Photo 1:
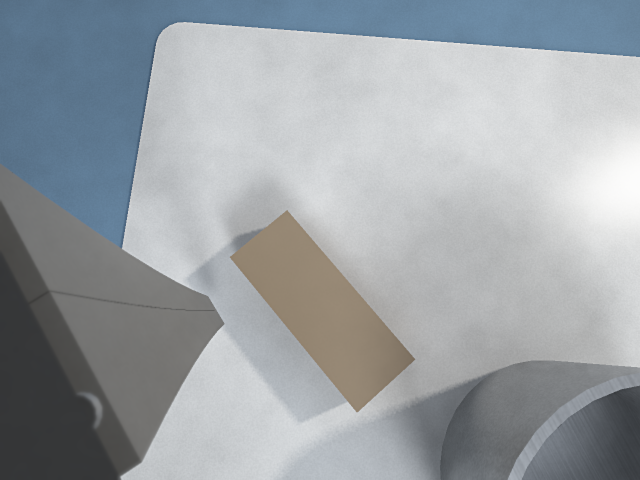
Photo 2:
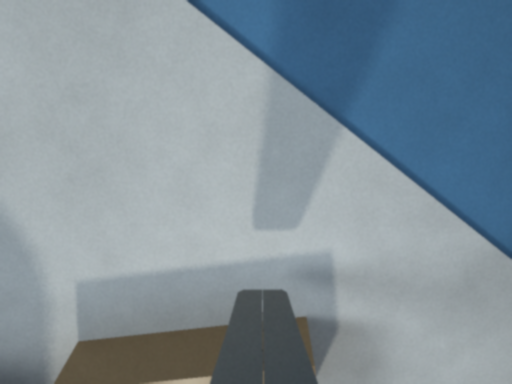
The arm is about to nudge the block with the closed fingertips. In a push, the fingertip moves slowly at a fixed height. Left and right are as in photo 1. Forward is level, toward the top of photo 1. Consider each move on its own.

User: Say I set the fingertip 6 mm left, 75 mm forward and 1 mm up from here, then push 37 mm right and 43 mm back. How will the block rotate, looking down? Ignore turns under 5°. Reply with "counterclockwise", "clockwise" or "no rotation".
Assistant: no rotation

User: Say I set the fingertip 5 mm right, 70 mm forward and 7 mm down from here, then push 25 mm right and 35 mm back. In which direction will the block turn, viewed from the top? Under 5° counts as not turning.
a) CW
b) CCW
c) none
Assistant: c

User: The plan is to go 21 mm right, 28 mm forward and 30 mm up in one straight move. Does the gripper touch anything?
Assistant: No.

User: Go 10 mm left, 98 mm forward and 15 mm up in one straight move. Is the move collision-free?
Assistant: Yes

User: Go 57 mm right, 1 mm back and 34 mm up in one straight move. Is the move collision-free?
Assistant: Yes.

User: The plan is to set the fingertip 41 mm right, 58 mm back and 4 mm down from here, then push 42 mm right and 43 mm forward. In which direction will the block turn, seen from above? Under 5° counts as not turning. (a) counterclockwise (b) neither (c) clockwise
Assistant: a

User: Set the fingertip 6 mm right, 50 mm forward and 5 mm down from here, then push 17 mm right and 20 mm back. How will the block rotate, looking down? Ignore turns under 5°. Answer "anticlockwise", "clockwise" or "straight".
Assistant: straight

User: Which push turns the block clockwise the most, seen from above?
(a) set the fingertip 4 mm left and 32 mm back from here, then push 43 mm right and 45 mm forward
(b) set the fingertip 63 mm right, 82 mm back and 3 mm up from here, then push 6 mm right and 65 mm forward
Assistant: (a)
